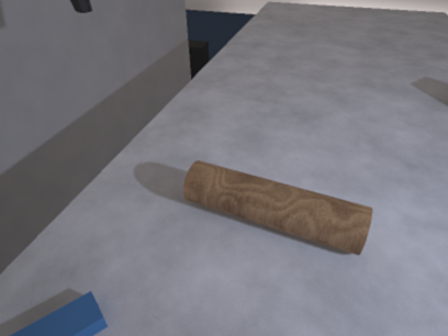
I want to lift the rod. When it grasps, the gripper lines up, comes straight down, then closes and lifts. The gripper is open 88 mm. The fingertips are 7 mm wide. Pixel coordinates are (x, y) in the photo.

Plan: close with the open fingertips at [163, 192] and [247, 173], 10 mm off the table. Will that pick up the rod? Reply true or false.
false
